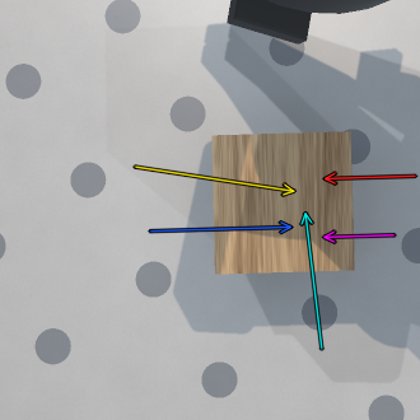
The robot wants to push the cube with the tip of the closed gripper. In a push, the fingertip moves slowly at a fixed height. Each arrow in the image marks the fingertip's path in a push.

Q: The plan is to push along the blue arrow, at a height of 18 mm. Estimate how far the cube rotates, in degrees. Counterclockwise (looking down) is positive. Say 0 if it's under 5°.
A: 20
